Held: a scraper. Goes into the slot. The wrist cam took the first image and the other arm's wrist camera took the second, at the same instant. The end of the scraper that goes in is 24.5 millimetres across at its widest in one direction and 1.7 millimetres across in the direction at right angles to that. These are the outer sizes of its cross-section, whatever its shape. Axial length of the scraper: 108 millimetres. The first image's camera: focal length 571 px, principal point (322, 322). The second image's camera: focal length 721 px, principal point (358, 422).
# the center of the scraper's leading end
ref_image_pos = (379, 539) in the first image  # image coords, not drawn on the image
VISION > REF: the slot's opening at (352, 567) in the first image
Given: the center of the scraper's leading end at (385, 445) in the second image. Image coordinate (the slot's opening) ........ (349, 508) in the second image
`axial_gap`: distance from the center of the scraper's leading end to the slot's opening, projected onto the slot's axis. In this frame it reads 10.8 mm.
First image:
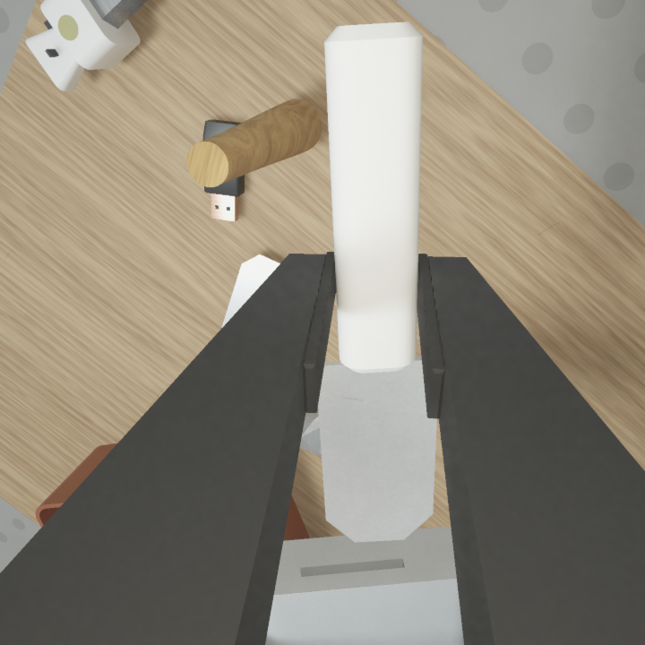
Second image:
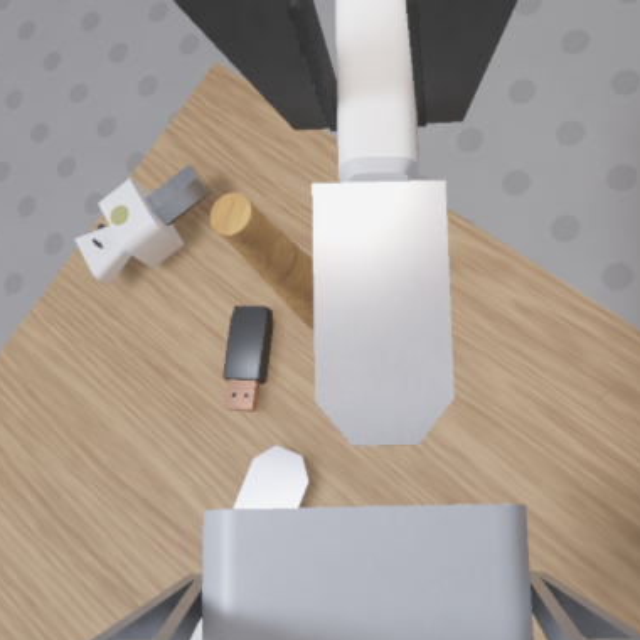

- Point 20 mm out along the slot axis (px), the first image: (349, 506)
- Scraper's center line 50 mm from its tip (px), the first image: (376, 355)
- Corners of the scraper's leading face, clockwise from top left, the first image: (354, 539), (403, 536), (404, 539), (354, 542)
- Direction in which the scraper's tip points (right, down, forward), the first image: [0.05, 0.89, 0.44]
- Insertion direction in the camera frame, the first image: [0.05, 0.89, 0.44]
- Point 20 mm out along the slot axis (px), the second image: (347, 396)
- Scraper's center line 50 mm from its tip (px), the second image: (378, 178)
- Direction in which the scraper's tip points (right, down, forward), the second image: [0.02, 0.99, -0.16]
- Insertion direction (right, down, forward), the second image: [0.02, 0.99, -0.16]
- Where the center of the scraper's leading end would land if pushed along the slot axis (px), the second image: (387, 507)
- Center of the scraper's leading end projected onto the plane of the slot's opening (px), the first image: (379, 571)
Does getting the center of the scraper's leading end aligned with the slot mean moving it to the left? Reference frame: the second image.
Yes
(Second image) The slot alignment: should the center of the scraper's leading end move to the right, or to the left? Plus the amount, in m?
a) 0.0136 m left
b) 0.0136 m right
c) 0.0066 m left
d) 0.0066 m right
c
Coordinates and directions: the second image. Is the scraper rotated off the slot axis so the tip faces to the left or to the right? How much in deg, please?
0°
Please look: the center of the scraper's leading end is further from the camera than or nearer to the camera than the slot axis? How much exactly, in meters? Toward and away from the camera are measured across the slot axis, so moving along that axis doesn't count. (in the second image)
Nearer, 0.0016 m
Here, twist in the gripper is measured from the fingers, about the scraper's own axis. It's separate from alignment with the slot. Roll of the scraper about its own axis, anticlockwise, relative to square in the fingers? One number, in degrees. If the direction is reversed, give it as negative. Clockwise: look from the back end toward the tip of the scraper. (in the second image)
7
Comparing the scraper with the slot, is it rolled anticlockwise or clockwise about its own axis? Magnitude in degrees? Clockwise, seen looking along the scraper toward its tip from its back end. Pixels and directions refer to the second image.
Clockwise, 3°
